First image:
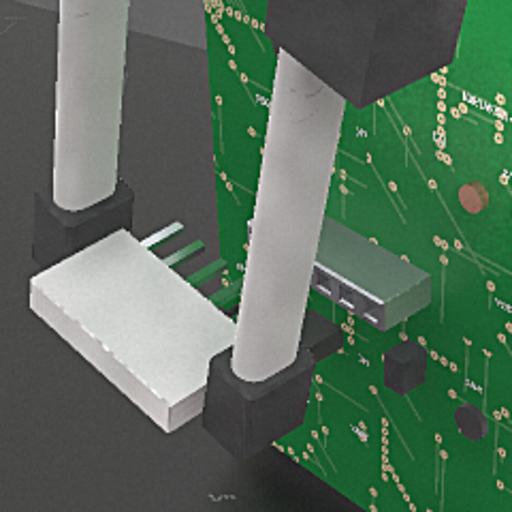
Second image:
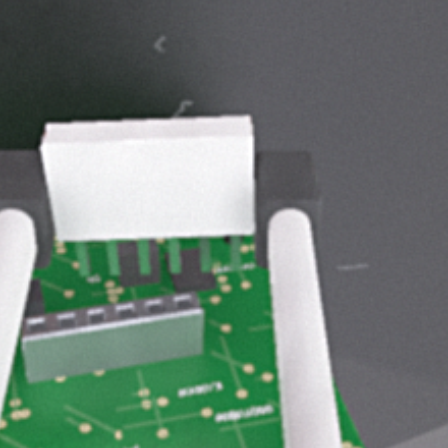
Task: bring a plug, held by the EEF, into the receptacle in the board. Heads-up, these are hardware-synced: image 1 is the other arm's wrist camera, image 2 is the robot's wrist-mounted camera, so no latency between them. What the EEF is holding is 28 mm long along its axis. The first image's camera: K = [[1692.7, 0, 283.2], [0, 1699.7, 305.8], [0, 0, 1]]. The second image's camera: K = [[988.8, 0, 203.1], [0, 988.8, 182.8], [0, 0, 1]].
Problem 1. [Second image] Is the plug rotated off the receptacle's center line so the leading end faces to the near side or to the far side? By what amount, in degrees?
0 degrees
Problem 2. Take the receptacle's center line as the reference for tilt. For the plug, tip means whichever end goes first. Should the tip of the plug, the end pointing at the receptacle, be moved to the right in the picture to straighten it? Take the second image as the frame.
No
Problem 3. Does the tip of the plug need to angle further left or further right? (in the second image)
Further left
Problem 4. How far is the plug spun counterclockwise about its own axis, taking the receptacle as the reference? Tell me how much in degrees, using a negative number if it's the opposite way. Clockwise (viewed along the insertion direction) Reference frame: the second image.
-13
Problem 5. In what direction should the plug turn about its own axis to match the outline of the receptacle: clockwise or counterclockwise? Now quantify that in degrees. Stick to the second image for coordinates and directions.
Counterclockwise, 13 degrees
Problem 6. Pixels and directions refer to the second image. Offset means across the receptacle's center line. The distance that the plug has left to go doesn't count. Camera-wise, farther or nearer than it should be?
Farther
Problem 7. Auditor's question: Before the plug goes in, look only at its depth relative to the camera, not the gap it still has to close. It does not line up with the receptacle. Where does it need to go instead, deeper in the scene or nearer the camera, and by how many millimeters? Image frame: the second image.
Nearer the camera, 1.1 mm
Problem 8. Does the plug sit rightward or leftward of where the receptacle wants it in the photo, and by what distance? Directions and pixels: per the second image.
Rightward, 8.8 mm
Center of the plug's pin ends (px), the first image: (234, 273)
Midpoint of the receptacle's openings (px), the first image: (312, 275)
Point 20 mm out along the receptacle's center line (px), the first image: (213, 331)
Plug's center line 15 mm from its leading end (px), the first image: (163, 316)
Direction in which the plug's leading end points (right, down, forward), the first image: [0.71, -0.44, 0.56]
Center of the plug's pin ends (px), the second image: (160, 270)
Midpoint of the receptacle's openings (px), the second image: (111, 313)
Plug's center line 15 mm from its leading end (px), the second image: (153, 198)
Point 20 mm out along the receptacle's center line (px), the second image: (104, 220)
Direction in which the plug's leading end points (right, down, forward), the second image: [0.05, 0.81, 0.58]
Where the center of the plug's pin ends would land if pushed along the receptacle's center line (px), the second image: (162, 306)
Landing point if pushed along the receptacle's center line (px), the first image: (273, 252)
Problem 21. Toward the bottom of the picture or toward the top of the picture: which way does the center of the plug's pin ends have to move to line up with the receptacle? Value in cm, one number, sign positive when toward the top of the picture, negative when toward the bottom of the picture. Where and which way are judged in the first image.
-0.61
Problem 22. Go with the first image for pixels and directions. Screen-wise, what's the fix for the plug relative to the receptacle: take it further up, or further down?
Take it further down on the screen.
